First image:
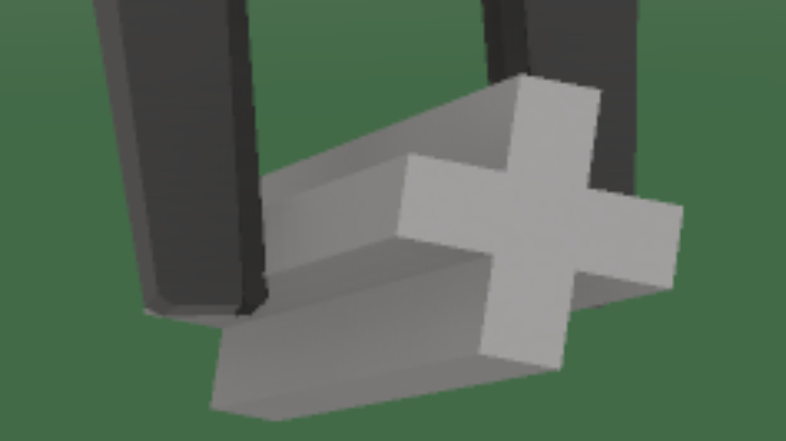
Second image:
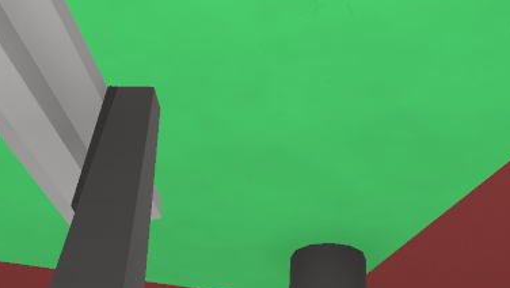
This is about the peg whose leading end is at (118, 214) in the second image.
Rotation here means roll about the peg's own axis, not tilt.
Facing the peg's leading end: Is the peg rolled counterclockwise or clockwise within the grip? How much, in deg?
Clockwise, 12°
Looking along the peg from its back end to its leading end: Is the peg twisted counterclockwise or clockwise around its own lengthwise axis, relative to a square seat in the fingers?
Counterclockwise
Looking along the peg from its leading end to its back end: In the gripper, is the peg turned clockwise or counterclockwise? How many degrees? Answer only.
Clockwise, 12°
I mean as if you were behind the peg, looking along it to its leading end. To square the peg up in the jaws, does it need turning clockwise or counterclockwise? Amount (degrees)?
Clockwise, 12°
